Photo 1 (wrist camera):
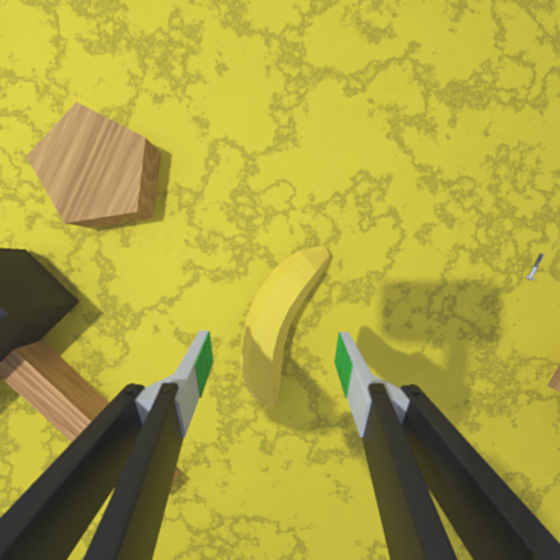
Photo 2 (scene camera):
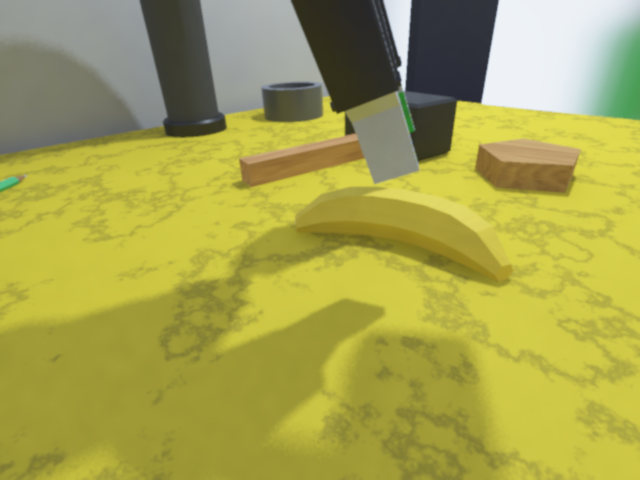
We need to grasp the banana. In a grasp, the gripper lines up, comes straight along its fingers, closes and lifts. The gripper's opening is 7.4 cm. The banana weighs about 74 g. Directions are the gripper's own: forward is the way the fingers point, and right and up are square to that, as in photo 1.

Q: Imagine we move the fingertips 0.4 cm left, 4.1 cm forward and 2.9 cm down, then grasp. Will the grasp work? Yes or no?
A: Yes
